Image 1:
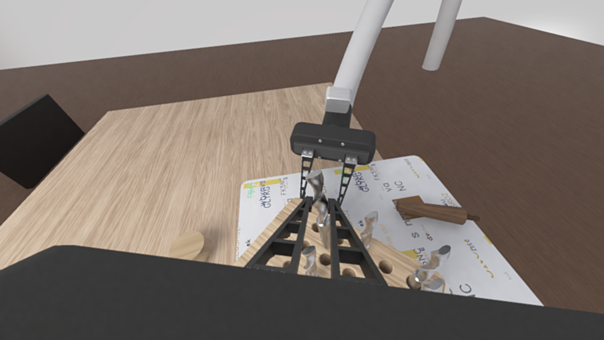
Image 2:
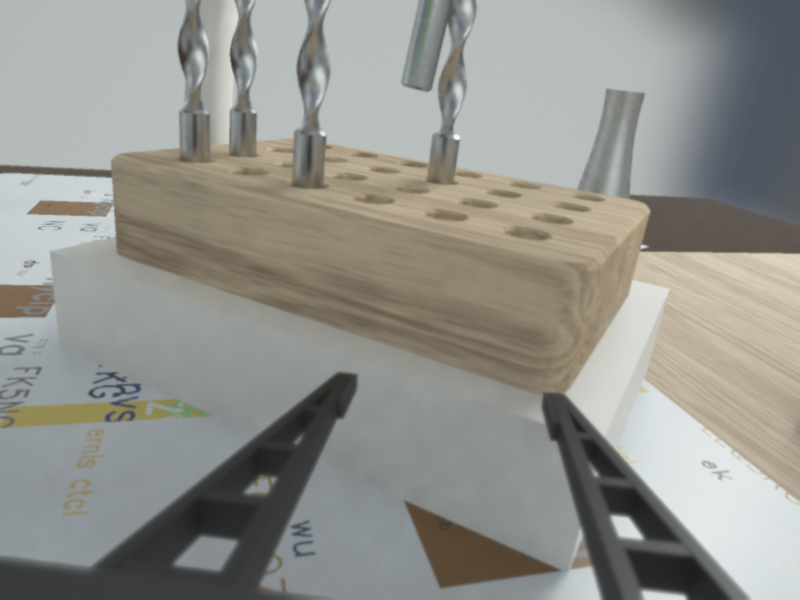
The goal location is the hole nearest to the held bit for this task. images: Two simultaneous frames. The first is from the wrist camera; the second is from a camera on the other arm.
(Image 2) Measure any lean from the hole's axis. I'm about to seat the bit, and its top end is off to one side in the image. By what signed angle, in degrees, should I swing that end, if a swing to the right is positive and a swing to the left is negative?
-7°
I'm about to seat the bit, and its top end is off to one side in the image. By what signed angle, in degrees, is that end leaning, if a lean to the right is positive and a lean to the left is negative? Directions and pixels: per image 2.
7°
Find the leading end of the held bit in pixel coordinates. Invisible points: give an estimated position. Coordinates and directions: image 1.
(328, 243)
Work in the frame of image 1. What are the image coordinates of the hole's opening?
(325, 259)
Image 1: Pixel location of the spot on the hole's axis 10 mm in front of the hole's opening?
(325, 254)
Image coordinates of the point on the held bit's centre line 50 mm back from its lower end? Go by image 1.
(321, 209)
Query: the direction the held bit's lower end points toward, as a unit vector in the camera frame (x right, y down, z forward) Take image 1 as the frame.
[0.18, 0.70, 0.69]
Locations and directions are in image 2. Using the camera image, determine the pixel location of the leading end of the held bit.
(415, 89)
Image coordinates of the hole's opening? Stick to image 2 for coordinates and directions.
(410, 189)
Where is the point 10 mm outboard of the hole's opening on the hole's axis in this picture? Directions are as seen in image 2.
(413, 158)
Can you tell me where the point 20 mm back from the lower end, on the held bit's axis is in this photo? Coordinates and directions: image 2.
(430, 21)
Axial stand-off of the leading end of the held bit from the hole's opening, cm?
3.16 cm
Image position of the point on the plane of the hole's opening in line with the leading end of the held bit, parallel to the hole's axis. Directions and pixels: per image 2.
(405, 188)
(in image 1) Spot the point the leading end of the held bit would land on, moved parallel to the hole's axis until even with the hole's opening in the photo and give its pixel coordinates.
(327, 259)
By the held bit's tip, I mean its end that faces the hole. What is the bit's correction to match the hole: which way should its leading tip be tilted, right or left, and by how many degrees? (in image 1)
Left, 7 degrees
